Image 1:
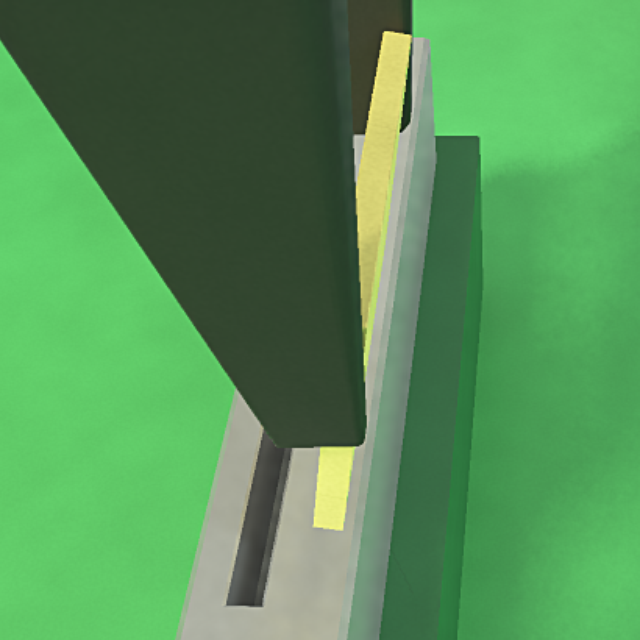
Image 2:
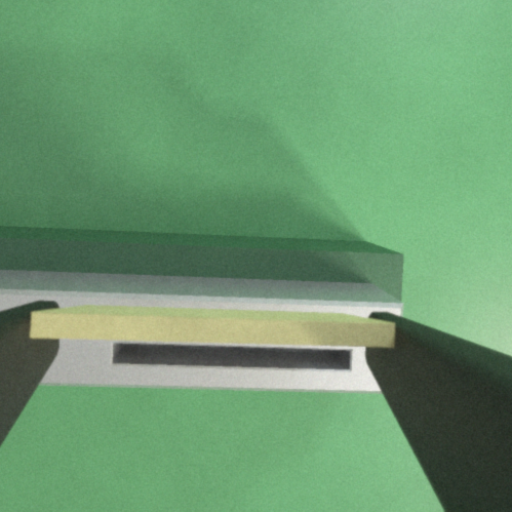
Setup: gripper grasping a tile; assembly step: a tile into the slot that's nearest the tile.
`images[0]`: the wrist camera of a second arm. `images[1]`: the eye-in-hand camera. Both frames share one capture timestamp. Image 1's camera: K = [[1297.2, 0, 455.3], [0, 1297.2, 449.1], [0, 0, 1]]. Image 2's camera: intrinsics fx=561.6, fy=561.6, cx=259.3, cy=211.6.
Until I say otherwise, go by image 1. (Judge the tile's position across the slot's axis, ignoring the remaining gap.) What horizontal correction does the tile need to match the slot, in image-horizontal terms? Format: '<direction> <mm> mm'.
left 15.6 mm
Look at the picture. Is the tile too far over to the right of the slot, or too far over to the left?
right
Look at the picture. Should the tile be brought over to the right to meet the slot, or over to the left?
left
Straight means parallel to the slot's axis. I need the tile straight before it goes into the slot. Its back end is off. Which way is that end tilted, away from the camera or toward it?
Toward the camera.
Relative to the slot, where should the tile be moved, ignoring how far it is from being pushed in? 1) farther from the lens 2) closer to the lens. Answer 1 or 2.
2
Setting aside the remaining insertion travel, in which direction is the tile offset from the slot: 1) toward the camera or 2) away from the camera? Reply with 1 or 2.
2
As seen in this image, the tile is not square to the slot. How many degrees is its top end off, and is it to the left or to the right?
9 degrees, to the right
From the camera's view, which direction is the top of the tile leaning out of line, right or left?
Right
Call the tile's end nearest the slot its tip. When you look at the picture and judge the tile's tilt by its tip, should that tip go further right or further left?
The tip should go further right.
